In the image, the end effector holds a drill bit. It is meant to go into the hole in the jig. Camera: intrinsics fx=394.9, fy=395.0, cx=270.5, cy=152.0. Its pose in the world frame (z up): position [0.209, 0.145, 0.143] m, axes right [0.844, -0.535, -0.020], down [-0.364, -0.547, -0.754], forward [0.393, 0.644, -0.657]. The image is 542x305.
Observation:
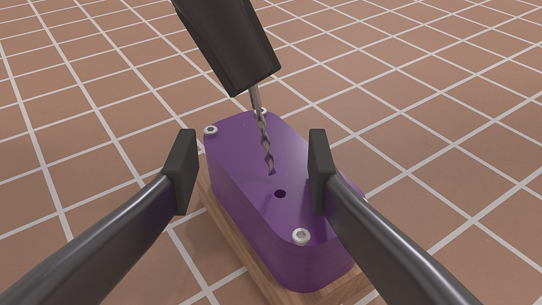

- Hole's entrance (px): (280, 193)
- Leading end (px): (272, 173)
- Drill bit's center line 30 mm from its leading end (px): (255, 100)
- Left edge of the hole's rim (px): (274, 193)
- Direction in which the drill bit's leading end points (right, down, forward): [0.16, 0.76, 0.63]
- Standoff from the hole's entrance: 4.7 mm
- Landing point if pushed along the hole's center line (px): (272, 183)
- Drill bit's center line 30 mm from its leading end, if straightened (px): (270, 100)
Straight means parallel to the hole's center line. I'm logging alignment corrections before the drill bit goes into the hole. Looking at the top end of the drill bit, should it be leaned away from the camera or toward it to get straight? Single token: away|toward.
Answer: toward
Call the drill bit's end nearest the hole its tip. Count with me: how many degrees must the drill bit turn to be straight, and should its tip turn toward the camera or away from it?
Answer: 2 degrees, away from the camera.
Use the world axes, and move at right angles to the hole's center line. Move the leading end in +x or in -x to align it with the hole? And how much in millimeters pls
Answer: -x, 0.5 mm
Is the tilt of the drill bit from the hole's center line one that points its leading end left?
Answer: No
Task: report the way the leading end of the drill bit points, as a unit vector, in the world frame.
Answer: [0.11, -0.10, -0.99]
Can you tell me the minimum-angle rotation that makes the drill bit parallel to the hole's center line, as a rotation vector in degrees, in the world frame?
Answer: [6, 6, 0]
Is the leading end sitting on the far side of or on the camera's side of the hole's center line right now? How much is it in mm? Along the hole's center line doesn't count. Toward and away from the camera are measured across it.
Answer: Far side, 5.2 mm
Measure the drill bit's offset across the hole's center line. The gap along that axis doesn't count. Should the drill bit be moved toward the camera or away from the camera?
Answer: toward the camera
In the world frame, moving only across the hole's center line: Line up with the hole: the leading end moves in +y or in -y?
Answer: -y
